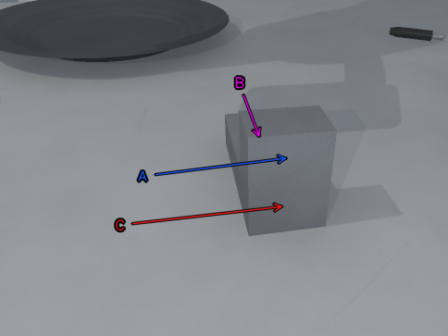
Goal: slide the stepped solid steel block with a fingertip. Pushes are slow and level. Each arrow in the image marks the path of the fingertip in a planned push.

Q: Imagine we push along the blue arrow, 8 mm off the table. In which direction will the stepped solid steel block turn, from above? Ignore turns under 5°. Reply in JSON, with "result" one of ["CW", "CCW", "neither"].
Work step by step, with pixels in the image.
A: The push goes from (155, 174) to (285, 158).
In the image, it goes mostly right.
The center of mass is at (273, 161). Projected to the push's height, it's at (273, 176).
The push's line passes above the center of mass.
Pushing right, above the center of mass, turns it clockwise.
Answer: {"result": "CW"}
